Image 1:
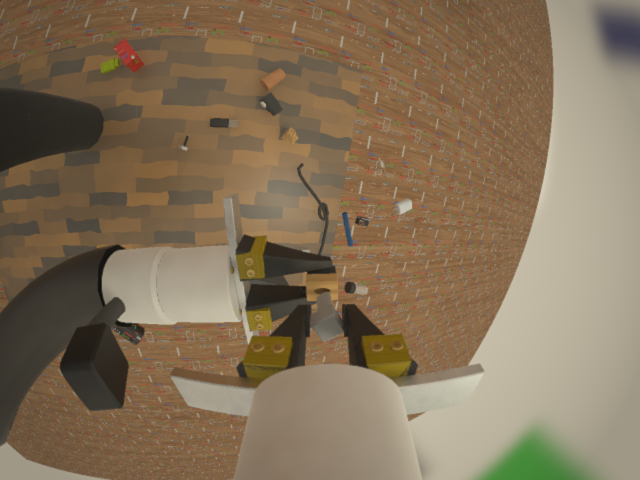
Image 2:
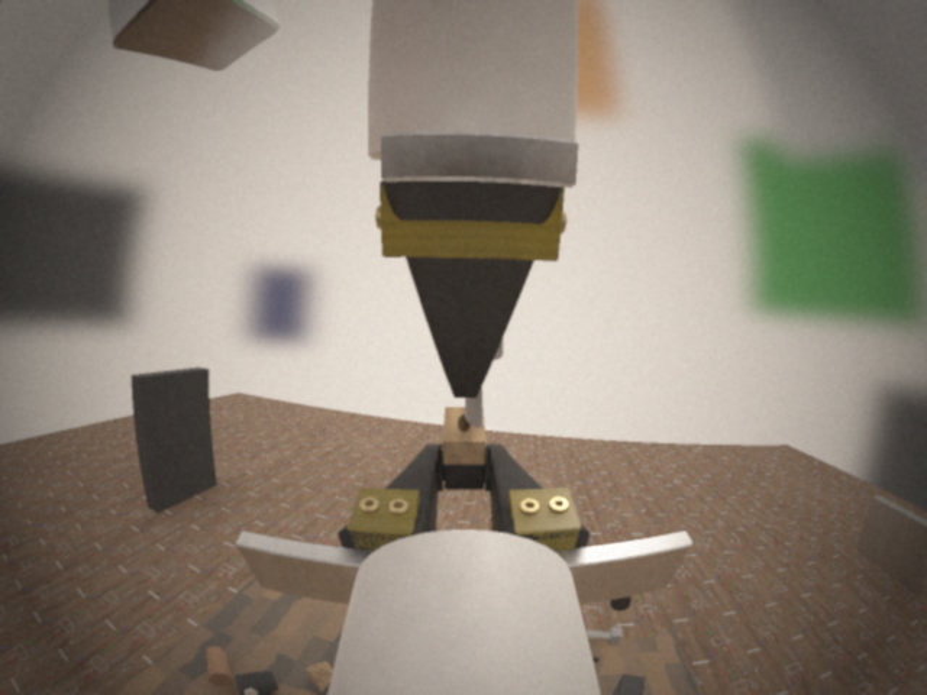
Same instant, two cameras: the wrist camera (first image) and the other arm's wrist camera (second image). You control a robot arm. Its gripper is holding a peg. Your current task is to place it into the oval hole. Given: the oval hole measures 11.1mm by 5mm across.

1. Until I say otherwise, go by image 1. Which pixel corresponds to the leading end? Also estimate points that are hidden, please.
(323, 296)
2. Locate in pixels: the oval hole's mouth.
(322, 291)
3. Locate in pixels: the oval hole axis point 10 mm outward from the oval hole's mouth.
(322, 298)
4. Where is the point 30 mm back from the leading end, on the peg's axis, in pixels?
(327, 321)
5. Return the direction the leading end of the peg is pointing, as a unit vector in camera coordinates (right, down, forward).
[-0.07, -0.31, 0.95]
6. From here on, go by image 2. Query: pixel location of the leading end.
(474, 421)
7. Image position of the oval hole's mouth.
(464, 422)
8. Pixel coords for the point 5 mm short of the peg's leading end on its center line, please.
(473, 409)
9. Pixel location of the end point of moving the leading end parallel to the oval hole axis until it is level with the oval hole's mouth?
(474, 422)
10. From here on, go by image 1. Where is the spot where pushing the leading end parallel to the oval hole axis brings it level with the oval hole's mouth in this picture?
(323, 295)
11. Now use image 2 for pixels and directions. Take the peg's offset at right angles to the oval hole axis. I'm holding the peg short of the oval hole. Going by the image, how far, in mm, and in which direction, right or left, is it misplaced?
3.7 mm, right
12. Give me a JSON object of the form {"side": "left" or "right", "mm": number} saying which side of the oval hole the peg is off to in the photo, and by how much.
{"side": "right", "mm": 3.7}
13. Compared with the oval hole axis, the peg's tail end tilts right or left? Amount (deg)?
left, 2°
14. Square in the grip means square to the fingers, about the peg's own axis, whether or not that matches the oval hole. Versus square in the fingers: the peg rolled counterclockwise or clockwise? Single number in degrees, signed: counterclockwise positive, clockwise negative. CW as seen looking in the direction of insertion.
+29
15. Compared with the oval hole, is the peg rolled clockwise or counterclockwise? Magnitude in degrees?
counterclockwise, 29°
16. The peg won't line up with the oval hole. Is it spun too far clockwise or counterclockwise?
It's spun 29° too far counterclockwise.
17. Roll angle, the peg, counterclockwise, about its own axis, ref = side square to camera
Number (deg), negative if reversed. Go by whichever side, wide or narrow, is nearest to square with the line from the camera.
+29
